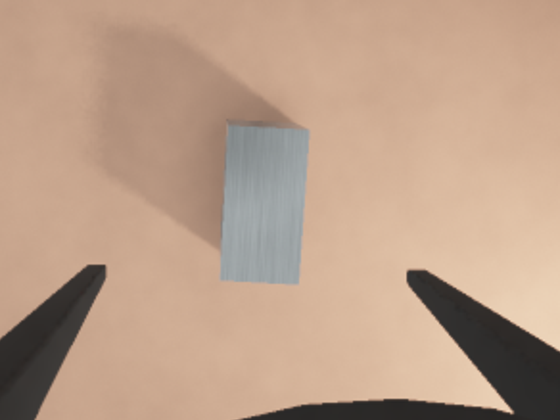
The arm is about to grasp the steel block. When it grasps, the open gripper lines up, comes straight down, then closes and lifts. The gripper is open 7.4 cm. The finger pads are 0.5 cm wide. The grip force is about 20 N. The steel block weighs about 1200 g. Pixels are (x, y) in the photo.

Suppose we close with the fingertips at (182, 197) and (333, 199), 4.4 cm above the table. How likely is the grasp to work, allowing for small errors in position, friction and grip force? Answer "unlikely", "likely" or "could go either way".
likely
